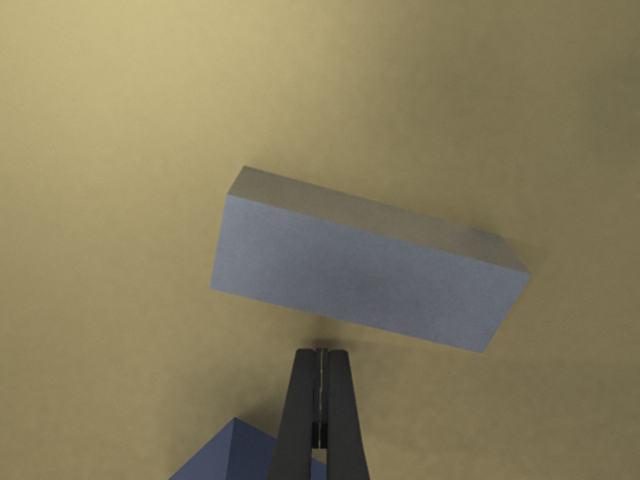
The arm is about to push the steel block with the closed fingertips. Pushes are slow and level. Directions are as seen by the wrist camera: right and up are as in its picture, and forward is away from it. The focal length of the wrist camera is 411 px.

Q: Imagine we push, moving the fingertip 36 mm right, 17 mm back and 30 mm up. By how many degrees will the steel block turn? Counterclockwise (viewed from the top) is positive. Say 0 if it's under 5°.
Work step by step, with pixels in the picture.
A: The push goes from (321, 360) to (441, 278).
In the picture, it goes mostly right.
The center of mass is at (364, 260). Projected to the push's height, it's at (363, 251).
The push's line passes below the center of mass.
Pushing right, below the center of mass, turns it counterclockwise.
Answer: 27
